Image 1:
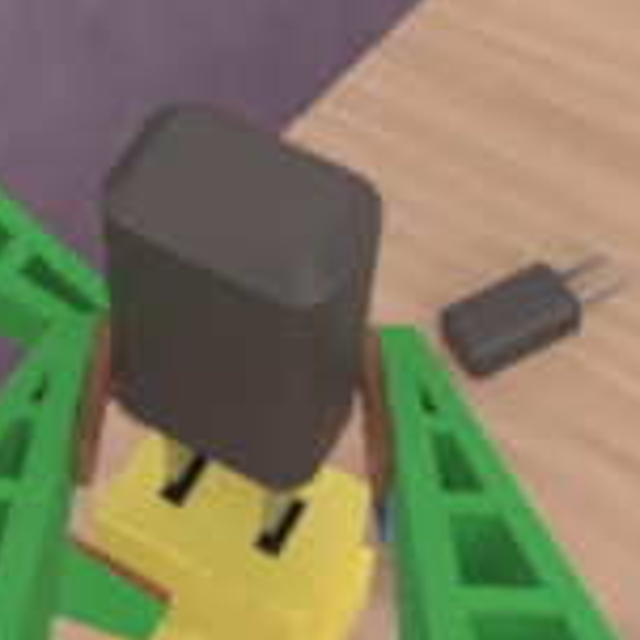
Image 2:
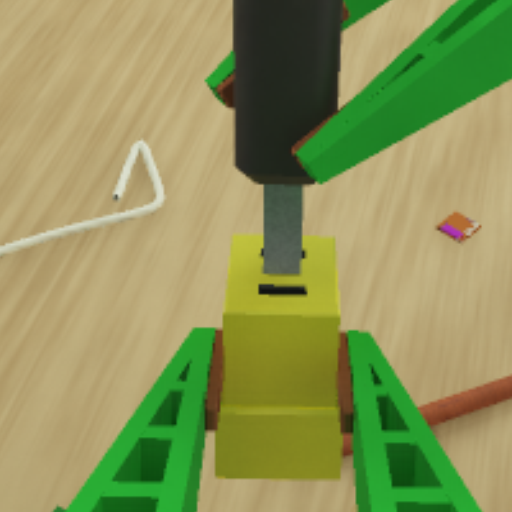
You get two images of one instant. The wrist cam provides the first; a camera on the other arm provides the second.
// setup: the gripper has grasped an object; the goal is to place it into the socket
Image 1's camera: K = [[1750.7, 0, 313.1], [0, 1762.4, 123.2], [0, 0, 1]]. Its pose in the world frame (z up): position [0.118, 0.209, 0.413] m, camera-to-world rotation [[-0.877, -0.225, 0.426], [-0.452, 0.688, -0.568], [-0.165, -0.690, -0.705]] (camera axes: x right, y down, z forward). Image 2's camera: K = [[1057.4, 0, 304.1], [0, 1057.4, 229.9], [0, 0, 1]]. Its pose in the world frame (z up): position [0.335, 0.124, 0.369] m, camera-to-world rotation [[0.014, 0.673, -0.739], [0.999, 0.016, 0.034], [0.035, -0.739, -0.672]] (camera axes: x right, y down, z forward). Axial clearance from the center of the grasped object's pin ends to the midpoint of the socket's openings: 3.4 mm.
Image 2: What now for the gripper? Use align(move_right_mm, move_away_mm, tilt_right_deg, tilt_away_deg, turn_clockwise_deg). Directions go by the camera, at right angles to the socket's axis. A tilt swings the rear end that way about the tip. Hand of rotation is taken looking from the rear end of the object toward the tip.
align(0.1, 0.4, 0, 0, 0)
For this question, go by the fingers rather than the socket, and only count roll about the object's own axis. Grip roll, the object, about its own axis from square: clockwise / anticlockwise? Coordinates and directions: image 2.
Clockwise
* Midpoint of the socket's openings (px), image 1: [233, 499]
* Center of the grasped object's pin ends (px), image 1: [231, 483]
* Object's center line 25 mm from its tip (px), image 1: [235, 374]
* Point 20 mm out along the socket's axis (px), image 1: [236, 416]
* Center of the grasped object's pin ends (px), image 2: [282, 254]
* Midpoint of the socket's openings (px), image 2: [282, 271]
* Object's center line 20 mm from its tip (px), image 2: [284, 148]
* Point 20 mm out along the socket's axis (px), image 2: [285, 166]
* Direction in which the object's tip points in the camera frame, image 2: [-0.03, 0.88, 0.47]
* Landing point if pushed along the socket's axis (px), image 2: [282, 272]
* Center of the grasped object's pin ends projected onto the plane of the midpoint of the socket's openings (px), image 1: [231, 496]
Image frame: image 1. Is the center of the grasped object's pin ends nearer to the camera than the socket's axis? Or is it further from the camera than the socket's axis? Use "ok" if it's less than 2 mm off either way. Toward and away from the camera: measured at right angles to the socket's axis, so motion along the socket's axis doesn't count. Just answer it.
ok
